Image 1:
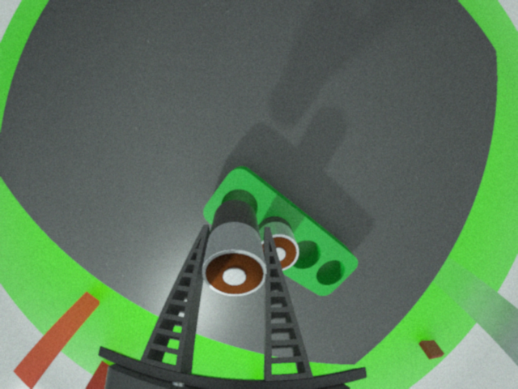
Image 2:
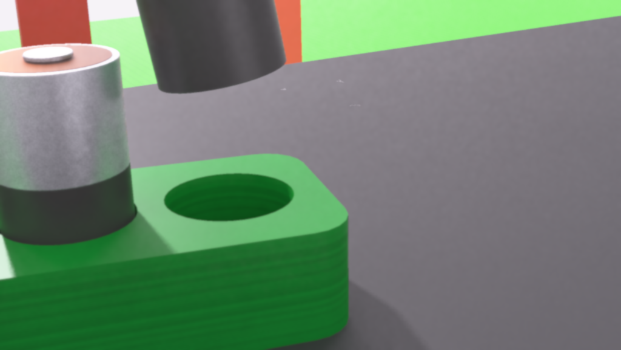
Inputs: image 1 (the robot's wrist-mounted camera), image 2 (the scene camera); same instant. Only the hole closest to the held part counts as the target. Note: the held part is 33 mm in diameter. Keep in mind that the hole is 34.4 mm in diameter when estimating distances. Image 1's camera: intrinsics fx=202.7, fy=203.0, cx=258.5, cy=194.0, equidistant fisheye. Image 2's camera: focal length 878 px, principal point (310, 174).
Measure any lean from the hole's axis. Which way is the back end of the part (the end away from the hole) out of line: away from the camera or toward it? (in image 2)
Away from the camera
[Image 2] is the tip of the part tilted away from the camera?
no
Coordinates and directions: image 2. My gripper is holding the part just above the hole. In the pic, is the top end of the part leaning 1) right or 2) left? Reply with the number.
2
